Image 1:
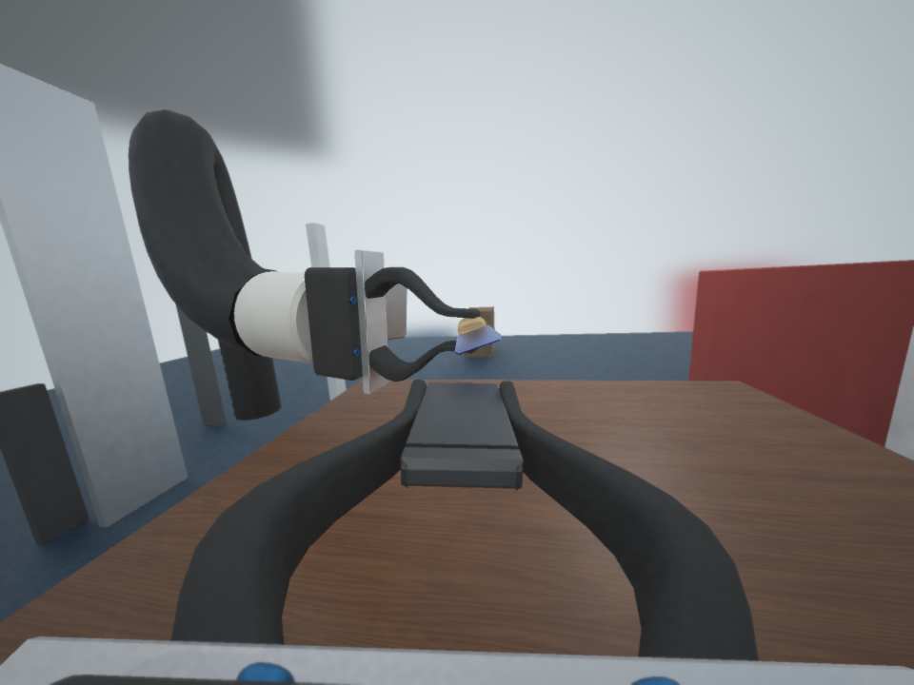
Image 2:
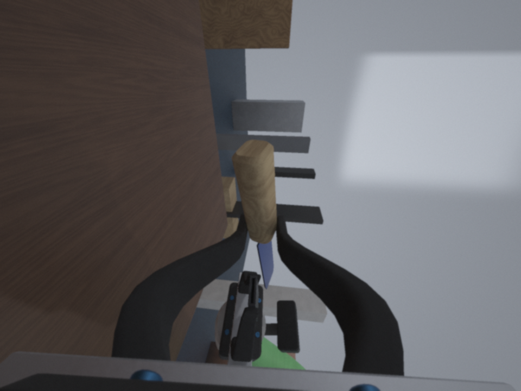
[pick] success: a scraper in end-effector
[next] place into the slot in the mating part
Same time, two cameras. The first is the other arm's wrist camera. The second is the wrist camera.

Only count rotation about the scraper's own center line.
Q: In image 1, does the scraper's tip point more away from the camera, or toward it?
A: Toward

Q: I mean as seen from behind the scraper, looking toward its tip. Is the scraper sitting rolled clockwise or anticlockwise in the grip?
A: Clockwise

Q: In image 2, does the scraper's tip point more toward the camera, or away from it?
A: Away

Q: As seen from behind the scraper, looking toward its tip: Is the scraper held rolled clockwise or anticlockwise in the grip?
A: Clockwise

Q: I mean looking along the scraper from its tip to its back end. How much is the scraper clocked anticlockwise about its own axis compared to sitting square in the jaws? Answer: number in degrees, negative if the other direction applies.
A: 20
